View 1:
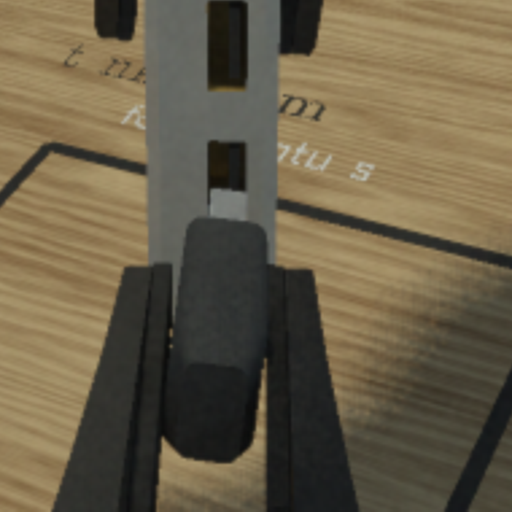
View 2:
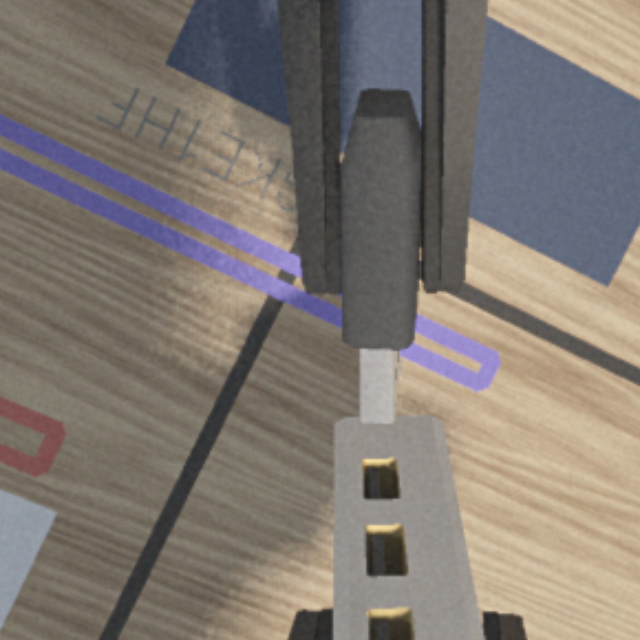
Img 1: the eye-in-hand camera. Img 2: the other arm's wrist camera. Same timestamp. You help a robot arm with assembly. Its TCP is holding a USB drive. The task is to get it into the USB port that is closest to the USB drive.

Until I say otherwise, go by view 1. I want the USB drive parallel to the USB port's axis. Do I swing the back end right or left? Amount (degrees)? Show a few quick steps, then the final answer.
Tip at (224,237)
30 mm back along its center line: (216,352)
If it were straight, that would be at (218,404)
The difference has a component of 3.9 px left
At about 9.88 px/mm, that's 3.9 / 9.88 = 0.4 mm
Its back end leans asin(0.4 / 30) = 1° that way, so its tip points right
So: 1° right

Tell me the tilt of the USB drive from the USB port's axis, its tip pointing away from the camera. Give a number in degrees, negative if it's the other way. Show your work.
If it were straight, the USB drive would be seen about 34° from end-on
It's seen about 22° from end-on
Its back end leans 34 - 22 = 12° towards the camera, so its tip points away from the camera
So: 12

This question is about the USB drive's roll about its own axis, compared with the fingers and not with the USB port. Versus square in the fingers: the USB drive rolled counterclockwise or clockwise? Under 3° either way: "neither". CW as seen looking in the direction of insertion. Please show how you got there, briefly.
Across its tip, its midline runs from (205,234) to (242,239)
Square in the fingers, that would run from (205,236) to (243,237)
So it's rolled about 6° clockwise
So: clockwise
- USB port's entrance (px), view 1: (226,183)
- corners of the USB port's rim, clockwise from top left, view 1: (206,140), (246,141), (245,226), (207,225)
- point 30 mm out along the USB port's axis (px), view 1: (221,330)
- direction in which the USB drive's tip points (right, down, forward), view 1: [0.04, -0.16, 0.99]
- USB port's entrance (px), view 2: (380,478)
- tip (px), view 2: (380,398)
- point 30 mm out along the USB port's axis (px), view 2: (379,270)
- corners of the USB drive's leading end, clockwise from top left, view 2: (367,373), (400,375), (394,425), (359,423)
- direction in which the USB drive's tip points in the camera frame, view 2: [-0.01, 0.87, 0.49]
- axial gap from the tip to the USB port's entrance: 11.8 mm
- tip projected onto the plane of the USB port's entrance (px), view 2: (381,478)
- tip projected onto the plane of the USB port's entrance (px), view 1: (226,184)

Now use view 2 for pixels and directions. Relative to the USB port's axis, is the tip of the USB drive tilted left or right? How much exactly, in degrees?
1° left

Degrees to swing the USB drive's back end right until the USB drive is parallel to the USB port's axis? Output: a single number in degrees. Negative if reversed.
-1

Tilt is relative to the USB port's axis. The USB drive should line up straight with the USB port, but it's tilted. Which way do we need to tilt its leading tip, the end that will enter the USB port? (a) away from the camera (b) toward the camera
b

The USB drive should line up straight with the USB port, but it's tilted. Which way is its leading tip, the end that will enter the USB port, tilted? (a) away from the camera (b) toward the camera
a
